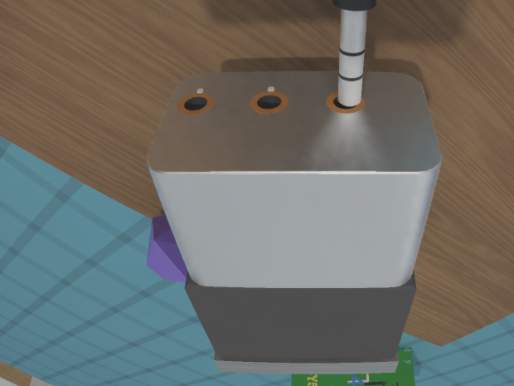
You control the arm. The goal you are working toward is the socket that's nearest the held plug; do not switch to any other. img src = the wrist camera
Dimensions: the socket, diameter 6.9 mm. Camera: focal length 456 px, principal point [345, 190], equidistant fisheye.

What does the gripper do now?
Shift the held plug 1.0 mm left. Then push it straight in.

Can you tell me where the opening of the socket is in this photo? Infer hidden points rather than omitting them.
[345, 102]

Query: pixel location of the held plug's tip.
[349, 102]

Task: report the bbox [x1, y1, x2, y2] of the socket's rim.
[333, 95, 357, 109]

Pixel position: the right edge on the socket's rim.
[357, 102]

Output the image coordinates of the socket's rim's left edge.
[333, 101]

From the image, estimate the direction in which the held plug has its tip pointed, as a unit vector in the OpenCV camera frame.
[-0.04, 0.68, 0.73]

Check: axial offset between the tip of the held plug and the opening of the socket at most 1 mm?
Yes

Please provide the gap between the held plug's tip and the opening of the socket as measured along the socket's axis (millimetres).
0.2 mm

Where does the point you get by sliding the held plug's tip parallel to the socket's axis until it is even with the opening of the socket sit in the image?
[349, 102]
